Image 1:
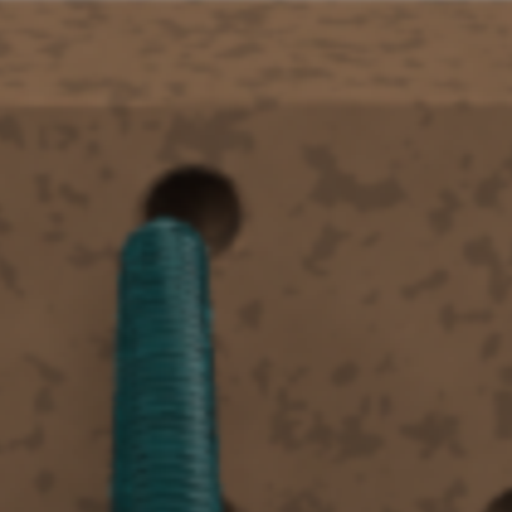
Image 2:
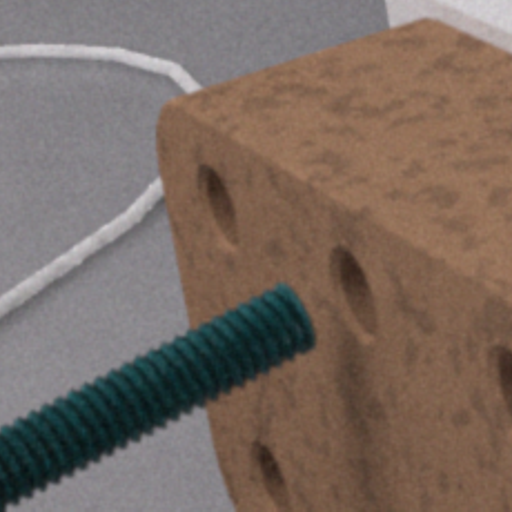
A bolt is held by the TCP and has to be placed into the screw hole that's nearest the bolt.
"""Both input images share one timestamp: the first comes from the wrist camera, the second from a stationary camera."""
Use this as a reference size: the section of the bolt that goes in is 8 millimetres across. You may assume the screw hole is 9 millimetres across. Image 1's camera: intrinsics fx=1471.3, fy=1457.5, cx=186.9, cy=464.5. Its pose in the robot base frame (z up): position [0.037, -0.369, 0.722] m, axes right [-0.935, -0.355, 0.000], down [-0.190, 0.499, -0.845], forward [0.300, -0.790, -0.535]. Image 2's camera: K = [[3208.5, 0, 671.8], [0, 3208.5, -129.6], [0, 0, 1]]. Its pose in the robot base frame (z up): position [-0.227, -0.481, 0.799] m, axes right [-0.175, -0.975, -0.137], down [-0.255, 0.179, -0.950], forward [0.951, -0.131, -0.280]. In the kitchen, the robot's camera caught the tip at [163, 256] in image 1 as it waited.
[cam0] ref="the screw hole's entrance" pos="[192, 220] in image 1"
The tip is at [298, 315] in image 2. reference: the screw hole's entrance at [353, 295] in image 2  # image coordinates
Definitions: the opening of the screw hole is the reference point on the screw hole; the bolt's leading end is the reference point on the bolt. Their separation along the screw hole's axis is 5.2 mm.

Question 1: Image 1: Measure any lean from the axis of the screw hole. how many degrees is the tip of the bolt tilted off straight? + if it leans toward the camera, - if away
+8°
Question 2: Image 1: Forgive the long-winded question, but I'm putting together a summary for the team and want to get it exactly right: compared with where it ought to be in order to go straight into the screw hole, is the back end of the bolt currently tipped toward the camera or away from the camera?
Away
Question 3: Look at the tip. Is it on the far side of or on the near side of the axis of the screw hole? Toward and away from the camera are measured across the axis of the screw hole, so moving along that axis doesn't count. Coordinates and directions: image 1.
far side
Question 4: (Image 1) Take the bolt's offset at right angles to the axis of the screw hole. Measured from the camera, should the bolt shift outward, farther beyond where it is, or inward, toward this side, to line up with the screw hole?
Inward
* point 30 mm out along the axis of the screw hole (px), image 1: [200, 381]
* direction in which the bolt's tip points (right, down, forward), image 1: [-0.02, -0.65, 0.76]
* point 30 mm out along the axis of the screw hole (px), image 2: [81, 394]
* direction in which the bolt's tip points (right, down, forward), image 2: [0.81, -0.39, 0.43]
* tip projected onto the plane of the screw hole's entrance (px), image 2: [343, 298]
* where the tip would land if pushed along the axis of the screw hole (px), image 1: [163, 233]
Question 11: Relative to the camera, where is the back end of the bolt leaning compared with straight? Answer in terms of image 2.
Away from the camera
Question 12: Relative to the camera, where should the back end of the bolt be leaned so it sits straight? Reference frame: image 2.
Toward the camera
